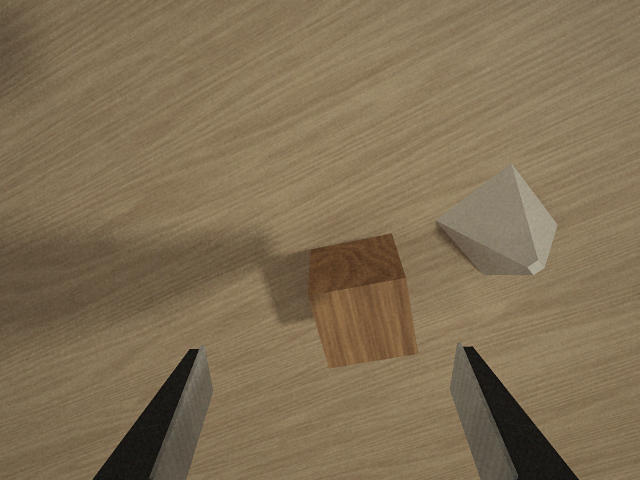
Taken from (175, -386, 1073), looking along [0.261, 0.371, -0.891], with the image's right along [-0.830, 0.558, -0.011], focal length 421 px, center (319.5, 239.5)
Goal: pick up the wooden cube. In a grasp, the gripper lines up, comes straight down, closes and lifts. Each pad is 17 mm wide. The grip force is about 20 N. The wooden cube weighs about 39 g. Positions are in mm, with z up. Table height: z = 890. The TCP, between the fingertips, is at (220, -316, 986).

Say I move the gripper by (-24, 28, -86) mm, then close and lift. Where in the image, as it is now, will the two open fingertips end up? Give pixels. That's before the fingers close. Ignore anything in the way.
(332, 253) and (476, 251)

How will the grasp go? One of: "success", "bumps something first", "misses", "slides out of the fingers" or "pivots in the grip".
bumps something first
